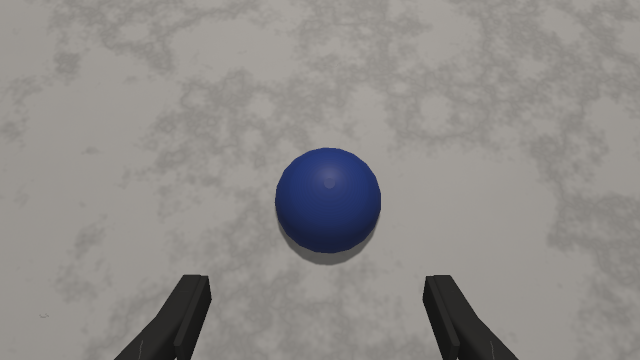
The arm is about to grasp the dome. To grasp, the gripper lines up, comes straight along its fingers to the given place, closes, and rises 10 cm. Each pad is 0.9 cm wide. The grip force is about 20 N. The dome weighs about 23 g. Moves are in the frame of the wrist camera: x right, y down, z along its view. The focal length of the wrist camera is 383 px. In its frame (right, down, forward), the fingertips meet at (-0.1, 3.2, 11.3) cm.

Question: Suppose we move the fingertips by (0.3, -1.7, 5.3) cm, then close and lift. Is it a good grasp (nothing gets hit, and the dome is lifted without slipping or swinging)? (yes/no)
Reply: no

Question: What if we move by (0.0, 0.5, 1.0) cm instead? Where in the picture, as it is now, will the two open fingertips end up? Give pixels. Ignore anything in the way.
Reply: (219, 294) and (415, 294)

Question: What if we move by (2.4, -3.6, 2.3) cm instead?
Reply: (296, 167) and (473, 167)

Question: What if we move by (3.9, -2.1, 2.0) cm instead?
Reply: (339, 211) and (520, 211)

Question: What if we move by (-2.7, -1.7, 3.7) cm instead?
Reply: (169, 216) and (329, 216)

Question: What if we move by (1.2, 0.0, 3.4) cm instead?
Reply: (266, 261) and (429, 262)
